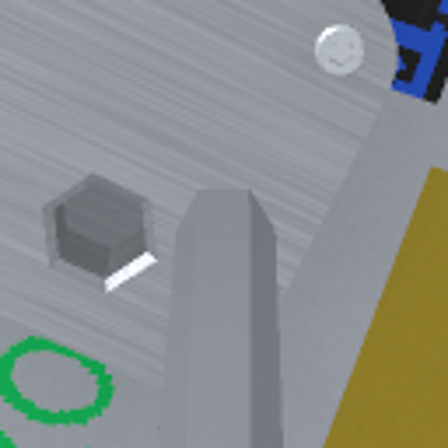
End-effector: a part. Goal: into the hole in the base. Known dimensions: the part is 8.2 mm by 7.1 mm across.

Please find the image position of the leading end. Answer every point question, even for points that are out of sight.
(225, 227)
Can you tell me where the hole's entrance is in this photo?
(99, 233)
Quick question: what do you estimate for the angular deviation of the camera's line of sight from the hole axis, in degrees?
17
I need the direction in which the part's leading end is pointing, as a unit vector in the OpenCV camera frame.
[-0.01, -0.52, 0.85]
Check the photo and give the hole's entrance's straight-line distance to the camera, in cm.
16.8 cm
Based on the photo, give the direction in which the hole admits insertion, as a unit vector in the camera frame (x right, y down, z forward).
[-0.02, -0.42, 0.91]
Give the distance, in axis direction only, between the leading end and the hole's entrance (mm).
11.9
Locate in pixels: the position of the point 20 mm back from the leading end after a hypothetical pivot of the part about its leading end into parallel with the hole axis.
(227, 307)
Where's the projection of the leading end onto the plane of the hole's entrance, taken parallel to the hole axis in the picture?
(224, 187)
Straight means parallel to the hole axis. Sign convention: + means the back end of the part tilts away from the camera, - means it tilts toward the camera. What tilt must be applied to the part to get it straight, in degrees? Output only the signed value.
-7
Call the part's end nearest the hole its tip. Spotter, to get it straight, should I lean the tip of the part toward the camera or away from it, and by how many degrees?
Away from the camera, 7°
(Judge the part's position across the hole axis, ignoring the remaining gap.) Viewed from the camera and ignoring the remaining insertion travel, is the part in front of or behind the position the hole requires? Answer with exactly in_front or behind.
in_front
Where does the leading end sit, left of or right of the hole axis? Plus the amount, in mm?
10.6 mm right
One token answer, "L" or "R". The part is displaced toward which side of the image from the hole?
R
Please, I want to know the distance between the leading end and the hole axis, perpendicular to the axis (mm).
11.8
